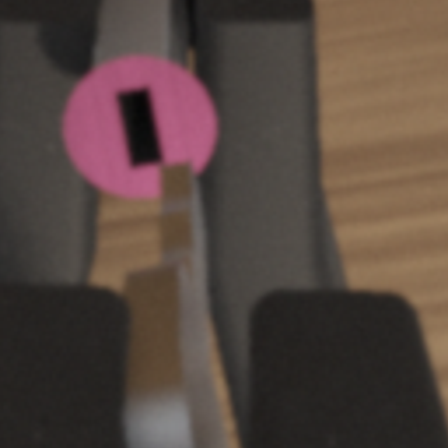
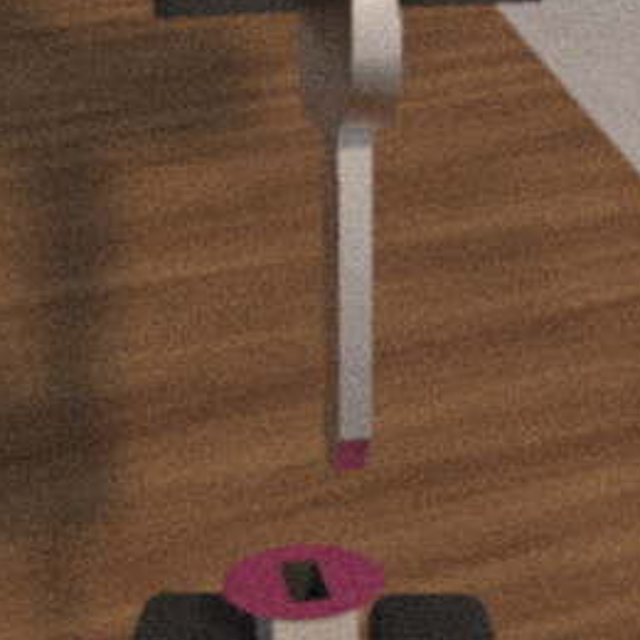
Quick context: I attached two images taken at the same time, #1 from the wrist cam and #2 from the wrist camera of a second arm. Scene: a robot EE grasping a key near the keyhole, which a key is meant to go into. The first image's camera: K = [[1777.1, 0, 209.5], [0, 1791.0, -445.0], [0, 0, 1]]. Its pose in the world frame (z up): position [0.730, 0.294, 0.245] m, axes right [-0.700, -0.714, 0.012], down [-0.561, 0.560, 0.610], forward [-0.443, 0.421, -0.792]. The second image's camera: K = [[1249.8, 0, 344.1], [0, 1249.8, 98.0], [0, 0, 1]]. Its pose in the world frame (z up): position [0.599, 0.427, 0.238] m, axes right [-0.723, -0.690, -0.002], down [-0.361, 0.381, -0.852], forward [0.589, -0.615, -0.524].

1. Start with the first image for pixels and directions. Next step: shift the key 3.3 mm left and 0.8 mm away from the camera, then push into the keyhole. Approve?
No. Tilt the key's rear end 2° away from the camera, pivoting on its tip. Then make that move, and slide it straight in.
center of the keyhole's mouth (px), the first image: [140, 127]
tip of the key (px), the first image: [179, 173]
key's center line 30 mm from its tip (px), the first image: [184, 413]
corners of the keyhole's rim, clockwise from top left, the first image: [114, 91], [149, 85], [165, 163], [130, 169]
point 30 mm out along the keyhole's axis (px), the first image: [124, 352]
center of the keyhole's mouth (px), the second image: [303, 580]
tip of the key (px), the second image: [345, 465]
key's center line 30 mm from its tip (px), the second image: [344, 66]
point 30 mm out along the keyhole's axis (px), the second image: [293, 183]
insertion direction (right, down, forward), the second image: [0.02, 1.00, 0.07]
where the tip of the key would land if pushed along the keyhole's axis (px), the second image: [347, 575]
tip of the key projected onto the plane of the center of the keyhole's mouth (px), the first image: [180, 120]
